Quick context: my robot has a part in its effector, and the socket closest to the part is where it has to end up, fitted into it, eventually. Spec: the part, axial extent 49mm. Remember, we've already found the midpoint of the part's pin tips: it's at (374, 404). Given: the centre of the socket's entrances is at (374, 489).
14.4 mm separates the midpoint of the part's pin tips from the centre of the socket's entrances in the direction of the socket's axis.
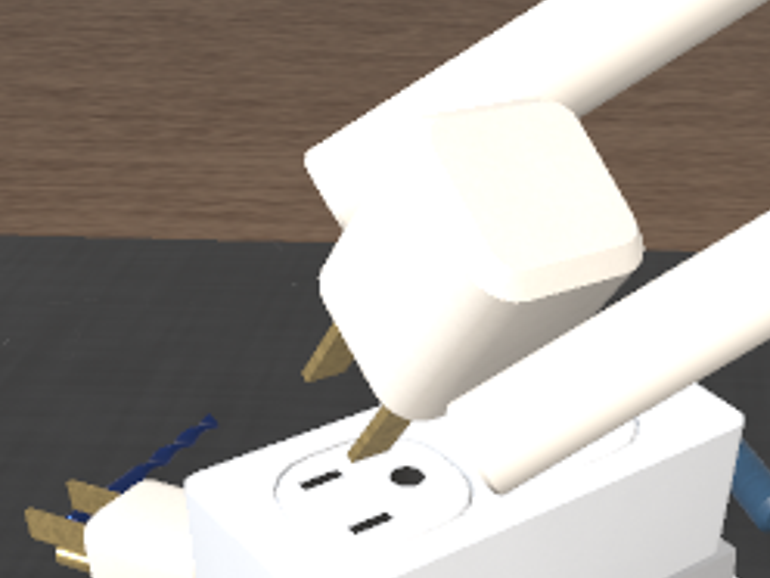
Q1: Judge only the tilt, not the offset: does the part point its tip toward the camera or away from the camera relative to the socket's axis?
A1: Away
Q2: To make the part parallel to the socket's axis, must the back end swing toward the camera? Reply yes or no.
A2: No
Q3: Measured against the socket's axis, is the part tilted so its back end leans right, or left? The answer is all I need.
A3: Right
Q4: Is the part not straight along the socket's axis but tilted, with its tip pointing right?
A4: No
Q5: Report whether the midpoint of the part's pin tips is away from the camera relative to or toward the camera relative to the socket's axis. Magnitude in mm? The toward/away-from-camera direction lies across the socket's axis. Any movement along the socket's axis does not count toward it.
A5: Toward, 0.1 mm
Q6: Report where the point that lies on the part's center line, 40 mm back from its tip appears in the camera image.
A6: (502, 230)
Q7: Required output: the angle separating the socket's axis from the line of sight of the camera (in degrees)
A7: 55°
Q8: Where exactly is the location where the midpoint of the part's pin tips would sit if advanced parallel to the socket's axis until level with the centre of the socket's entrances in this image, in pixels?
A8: (375, 490)
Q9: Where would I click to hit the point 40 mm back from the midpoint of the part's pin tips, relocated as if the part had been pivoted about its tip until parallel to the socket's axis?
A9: (372, 112)
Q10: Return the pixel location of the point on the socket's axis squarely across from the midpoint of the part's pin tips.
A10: (373, 403)
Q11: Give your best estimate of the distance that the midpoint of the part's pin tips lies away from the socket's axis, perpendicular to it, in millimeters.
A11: 0.2 mm
